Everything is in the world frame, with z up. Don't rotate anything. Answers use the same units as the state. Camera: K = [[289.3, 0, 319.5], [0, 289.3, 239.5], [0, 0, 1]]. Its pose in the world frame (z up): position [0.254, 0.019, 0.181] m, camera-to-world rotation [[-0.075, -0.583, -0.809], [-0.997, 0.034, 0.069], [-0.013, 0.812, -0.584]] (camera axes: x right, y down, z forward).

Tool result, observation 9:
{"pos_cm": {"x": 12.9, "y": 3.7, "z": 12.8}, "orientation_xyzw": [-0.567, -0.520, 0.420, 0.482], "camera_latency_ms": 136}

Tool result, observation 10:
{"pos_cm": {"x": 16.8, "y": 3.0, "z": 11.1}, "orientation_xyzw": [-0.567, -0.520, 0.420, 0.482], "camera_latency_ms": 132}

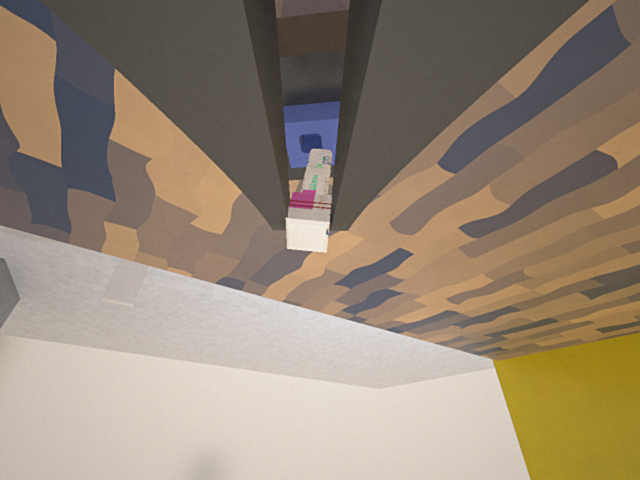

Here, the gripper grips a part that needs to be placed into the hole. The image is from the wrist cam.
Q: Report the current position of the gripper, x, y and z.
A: {"x": 16.8, "y": 3.0, "z": 11.1}
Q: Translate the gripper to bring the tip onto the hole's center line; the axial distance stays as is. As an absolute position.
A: {"x": 17.0, "y": 3.5, "z": 11.1}
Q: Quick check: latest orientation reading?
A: [-0.567, -0.520, 0.420, 0.482]
